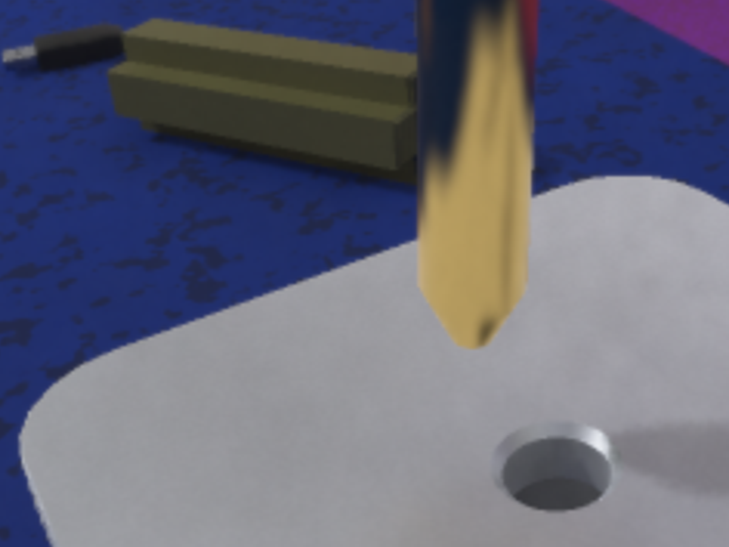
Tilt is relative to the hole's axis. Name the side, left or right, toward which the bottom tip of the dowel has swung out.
left
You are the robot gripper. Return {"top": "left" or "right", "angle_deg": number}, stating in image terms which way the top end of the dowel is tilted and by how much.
{"top": "right", "angle_deg": 5}
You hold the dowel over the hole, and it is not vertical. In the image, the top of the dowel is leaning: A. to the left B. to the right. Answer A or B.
B
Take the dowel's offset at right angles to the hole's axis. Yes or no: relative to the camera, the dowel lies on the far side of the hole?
Yes
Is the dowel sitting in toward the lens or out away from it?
out
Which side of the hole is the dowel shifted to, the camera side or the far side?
The far side, 6 mm.
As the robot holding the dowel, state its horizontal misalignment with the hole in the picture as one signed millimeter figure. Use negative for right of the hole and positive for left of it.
+9 mm
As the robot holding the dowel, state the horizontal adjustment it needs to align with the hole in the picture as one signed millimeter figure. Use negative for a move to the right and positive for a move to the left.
-9 mm
